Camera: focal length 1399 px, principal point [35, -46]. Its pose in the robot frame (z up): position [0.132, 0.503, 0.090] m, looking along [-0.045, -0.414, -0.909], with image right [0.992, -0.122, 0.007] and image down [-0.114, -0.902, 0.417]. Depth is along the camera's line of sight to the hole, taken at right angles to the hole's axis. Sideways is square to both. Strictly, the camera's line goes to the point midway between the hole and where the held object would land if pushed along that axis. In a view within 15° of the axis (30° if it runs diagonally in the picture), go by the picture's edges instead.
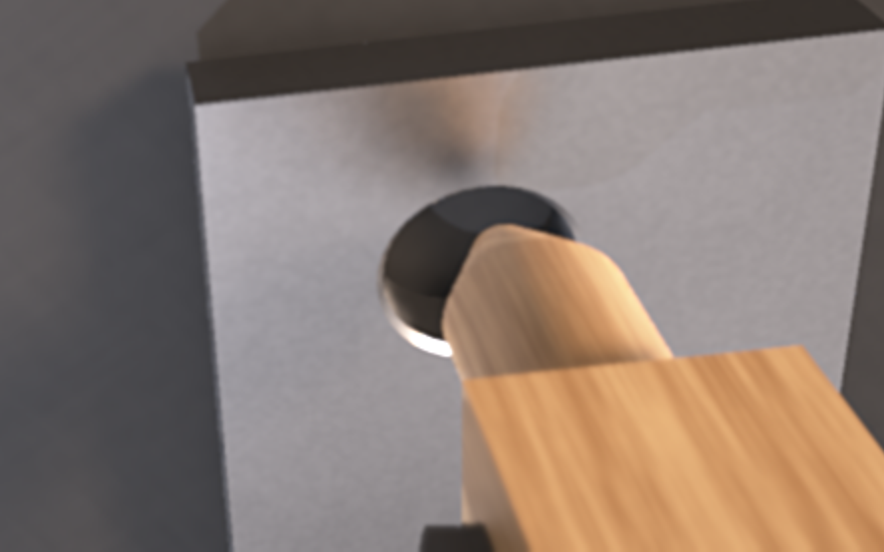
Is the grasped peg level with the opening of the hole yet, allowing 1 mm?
No
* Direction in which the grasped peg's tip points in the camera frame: [-0.01, -0.42, 0.91]
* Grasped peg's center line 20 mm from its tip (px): [615, 472]
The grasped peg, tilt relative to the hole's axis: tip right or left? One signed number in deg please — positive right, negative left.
0
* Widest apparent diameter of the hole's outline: 198 px
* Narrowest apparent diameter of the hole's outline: 153 px
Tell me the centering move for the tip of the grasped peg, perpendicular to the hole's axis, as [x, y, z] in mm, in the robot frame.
[0.2, -5.9, 0.0]
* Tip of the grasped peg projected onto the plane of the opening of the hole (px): [479, 205]
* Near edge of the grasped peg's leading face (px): [491, 227]
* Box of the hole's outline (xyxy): [384, 191, 579, 350]
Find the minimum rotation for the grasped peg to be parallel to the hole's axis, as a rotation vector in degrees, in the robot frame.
[0, 0, 0]
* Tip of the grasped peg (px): [501, 248]
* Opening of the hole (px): [481, 273]
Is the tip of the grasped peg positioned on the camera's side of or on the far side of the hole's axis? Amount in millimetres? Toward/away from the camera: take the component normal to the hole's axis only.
Camera's side, 5.6 mm
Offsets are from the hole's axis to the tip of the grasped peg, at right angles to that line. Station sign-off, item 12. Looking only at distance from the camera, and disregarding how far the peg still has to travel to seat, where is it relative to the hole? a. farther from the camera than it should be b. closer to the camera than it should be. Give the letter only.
b
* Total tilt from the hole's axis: 0 deg
